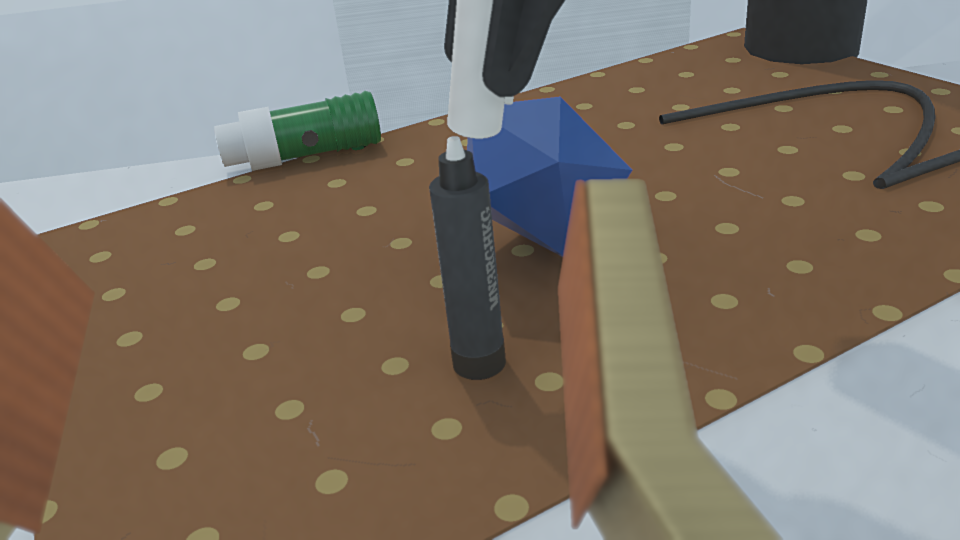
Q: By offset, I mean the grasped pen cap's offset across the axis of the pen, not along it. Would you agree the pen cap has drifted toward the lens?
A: No

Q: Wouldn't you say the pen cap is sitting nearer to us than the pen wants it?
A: No

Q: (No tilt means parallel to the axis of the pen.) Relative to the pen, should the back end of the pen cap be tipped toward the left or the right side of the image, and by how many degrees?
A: Toward the left side, 10.3 degrees

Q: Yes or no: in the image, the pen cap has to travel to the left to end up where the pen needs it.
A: Yes

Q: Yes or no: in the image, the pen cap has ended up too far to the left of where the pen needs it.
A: No

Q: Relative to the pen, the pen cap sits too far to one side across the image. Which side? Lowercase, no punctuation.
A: right

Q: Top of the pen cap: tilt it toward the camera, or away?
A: Away

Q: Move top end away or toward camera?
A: away

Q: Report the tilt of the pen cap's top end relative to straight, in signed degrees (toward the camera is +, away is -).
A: +6.4°
